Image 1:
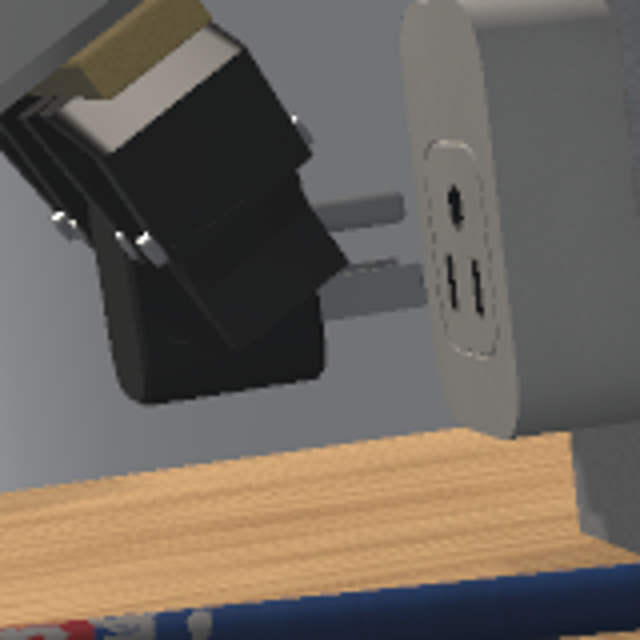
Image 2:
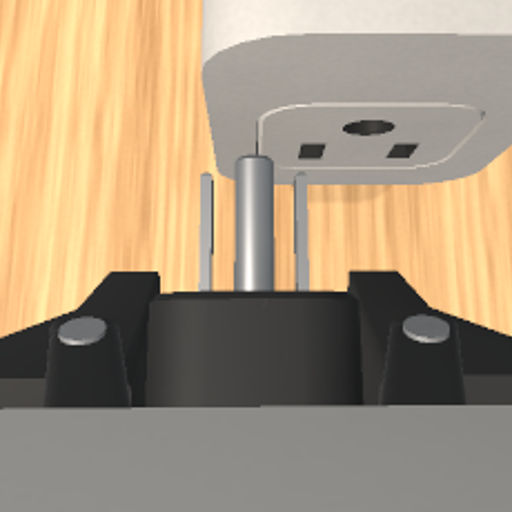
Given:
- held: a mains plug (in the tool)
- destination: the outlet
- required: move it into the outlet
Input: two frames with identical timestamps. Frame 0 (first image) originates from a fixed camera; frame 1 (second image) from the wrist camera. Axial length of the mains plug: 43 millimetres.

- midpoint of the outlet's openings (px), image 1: (460, 249)
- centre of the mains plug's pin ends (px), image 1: (406, 246)
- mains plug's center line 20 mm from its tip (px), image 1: (273, 265)
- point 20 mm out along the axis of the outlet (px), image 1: (324, 266)
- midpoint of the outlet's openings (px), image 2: (362, 140)
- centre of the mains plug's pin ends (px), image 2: (254, 168)
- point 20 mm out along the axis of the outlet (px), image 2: (369, 294)
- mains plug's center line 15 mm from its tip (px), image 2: (254, 285)
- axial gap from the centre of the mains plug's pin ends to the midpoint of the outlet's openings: 3.8 mm
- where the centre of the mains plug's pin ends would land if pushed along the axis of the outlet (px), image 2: (253, 140)
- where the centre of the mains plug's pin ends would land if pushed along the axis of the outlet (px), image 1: (432, 243)
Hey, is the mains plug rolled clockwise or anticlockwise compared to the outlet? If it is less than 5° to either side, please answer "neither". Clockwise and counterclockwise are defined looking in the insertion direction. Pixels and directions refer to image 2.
neither
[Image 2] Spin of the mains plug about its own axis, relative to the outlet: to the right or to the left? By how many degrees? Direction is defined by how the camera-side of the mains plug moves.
0°
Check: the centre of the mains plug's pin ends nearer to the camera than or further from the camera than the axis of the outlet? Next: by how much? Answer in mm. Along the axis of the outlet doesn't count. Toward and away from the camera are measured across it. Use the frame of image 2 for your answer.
1.3 mm nearer
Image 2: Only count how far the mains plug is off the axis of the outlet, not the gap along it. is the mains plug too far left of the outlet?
yes
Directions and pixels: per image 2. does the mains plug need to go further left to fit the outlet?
no
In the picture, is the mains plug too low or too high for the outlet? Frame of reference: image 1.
It's too high in the picture.
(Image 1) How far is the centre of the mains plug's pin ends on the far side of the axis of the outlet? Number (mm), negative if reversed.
14.4
